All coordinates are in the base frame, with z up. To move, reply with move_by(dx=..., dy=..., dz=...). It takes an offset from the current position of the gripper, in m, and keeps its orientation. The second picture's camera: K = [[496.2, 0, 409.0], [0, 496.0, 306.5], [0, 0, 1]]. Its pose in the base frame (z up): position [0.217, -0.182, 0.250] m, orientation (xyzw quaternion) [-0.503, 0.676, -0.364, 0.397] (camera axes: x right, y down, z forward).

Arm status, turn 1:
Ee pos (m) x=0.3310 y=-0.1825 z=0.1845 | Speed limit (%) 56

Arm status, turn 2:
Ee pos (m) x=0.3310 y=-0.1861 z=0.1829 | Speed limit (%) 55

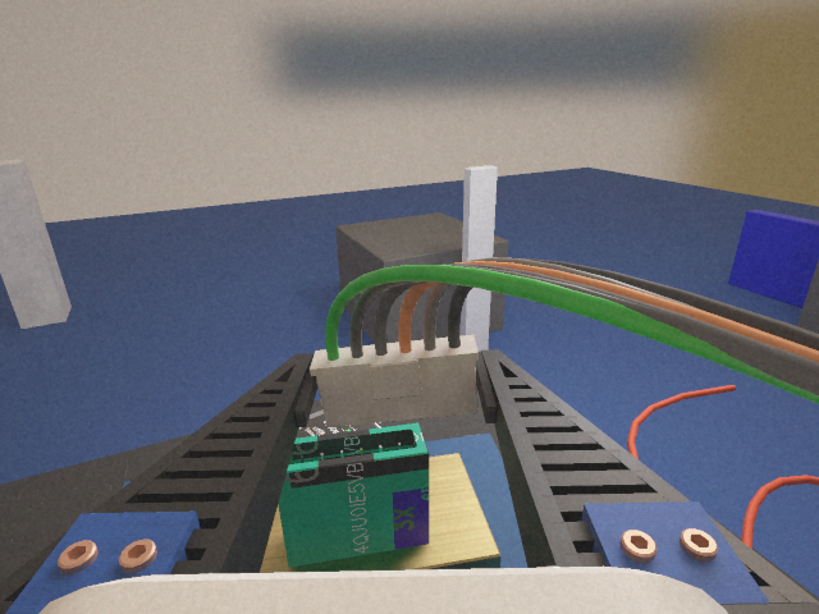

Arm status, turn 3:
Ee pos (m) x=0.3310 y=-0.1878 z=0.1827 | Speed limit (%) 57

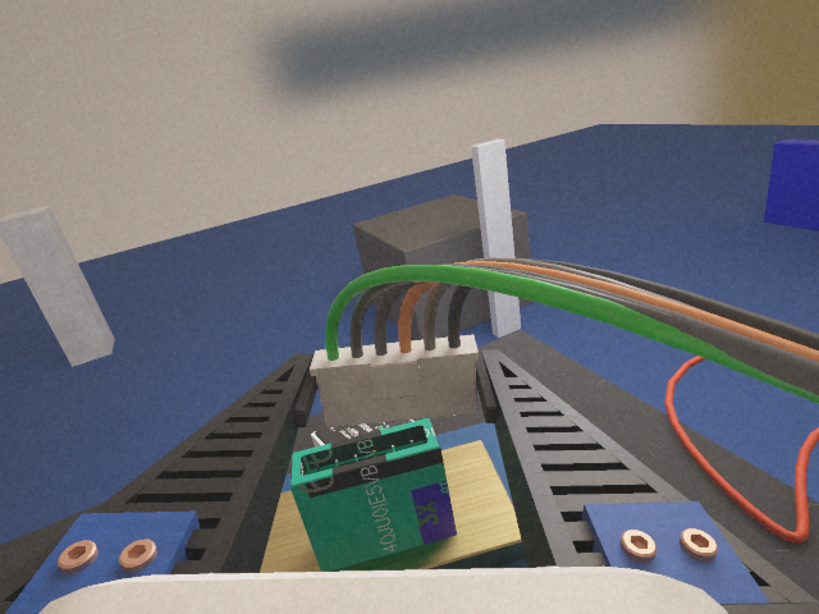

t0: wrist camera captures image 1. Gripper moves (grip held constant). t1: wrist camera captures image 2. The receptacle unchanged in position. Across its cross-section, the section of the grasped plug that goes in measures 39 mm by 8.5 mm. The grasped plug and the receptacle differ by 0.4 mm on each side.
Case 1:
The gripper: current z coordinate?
0.1827 m
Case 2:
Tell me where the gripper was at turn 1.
x=0.3310 y=-0.1825 z=0.1845
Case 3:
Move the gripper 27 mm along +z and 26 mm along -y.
move_by(dx=0.0000, dy=-0.0260, dz=0.0270)
